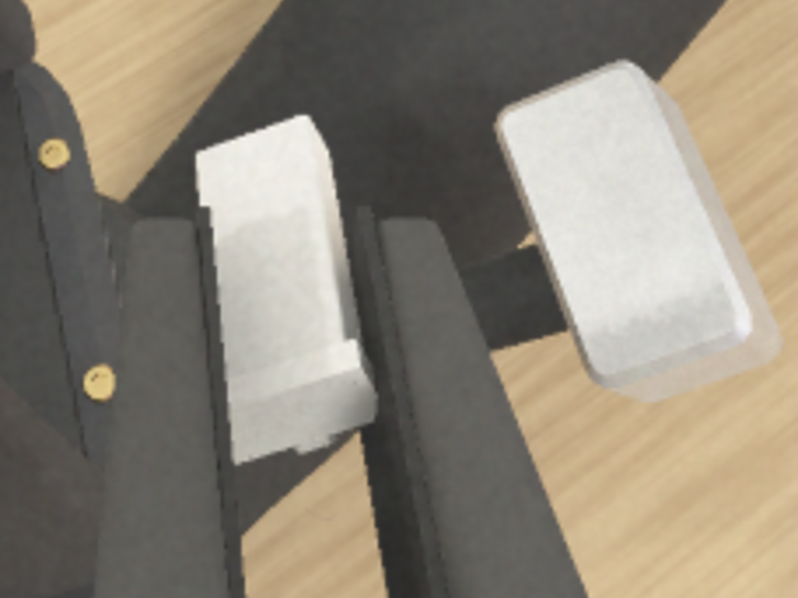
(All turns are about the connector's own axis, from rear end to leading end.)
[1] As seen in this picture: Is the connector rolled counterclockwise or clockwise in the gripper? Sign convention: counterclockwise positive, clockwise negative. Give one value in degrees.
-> 26
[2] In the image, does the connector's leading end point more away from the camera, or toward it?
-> Away
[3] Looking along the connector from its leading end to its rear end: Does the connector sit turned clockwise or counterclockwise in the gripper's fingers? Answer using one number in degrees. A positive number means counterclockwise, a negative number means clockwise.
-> -26
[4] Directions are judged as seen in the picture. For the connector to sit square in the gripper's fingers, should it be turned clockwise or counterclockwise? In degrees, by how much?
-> Clockwise, 26 degrees
